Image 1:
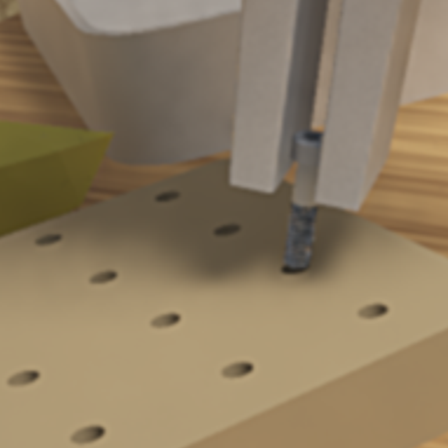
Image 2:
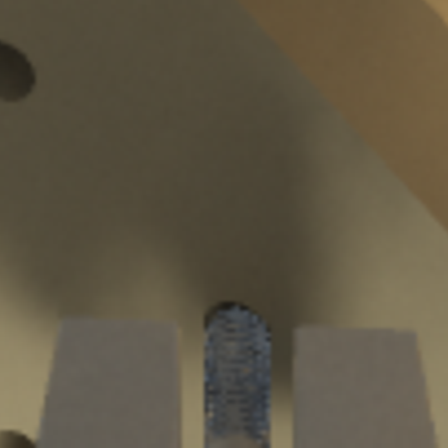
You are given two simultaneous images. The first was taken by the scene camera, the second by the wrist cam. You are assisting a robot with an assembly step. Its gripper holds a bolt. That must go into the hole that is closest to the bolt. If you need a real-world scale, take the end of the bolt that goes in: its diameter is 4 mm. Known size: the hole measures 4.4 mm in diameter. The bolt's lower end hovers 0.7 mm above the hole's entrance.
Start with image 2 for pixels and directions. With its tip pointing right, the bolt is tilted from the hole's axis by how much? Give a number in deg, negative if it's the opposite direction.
-15
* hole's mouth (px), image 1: (295, 267)
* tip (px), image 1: (296, 262)
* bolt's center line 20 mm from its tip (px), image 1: (313, 139)
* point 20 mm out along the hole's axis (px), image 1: (272, 145)
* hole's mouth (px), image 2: (237, 331)
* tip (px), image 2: (237, 334)
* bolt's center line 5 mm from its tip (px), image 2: (237, 395)
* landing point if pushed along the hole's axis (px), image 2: (240, 326)
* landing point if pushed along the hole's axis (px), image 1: (297, 266)

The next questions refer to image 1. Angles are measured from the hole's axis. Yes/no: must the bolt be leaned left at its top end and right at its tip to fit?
yes

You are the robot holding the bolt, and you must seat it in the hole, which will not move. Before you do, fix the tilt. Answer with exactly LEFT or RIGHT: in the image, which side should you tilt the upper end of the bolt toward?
LEFT
